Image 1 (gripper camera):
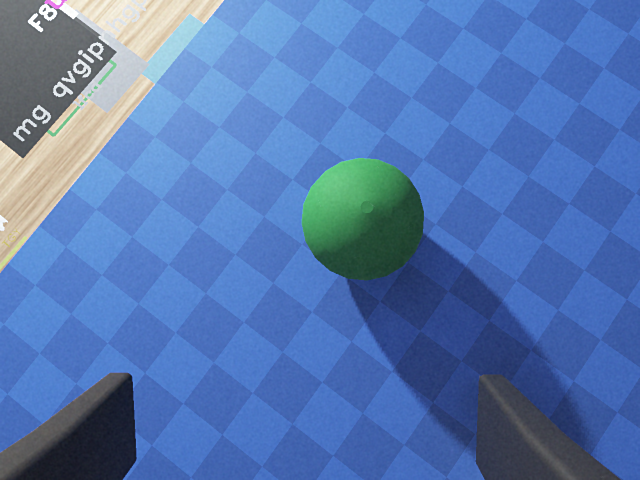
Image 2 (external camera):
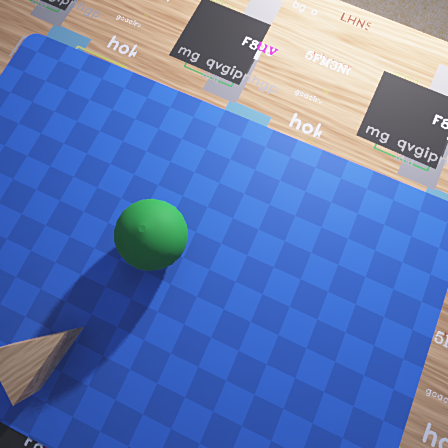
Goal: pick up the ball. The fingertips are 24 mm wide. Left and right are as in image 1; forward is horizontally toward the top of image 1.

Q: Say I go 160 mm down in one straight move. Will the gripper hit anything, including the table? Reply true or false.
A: false
